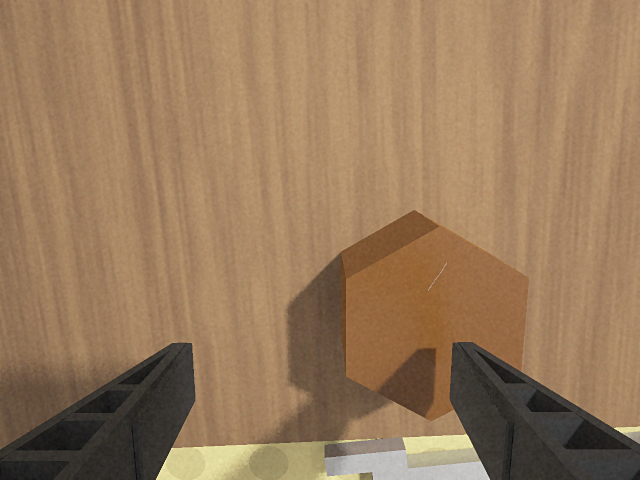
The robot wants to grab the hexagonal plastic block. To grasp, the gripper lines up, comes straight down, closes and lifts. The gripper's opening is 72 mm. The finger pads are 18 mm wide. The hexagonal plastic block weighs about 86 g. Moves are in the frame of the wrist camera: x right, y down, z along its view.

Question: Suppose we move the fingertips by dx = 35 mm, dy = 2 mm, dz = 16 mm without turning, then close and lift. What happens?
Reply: It's held firmly, and lifts cleanly.
